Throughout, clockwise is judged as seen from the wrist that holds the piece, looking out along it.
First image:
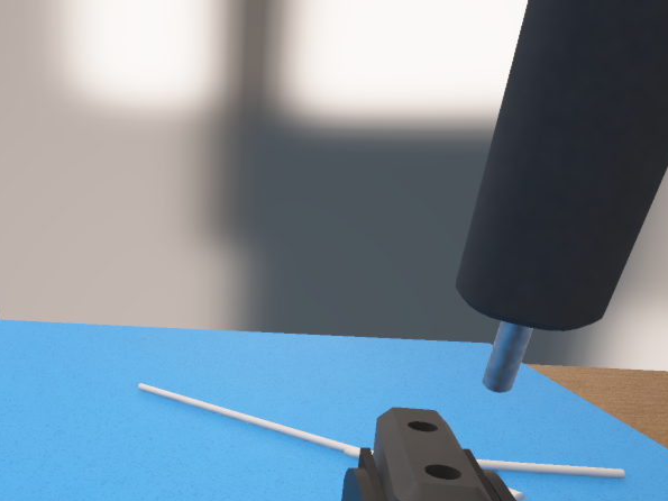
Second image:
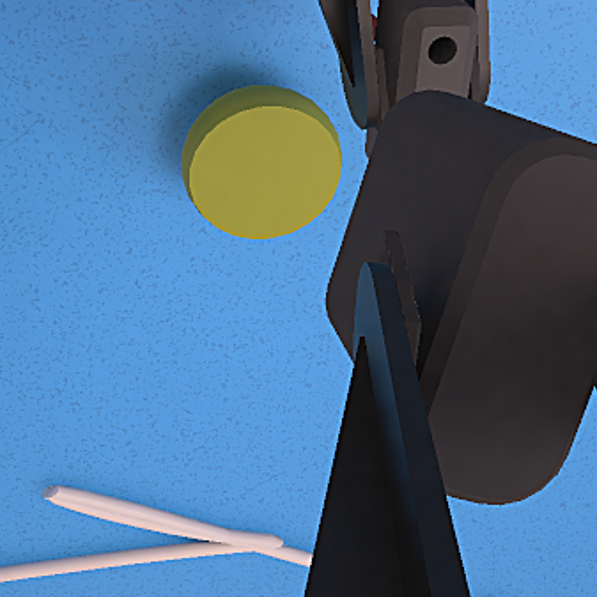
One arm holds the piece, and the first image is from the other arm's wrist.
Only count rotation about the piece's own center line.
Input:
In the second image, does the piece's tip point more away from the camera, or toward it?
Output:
Away

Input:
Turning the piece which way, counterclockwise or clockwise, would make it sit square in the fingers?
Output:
Counterclockwise

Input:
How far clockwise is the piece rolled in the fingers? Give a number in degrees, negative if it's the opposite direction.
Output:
16
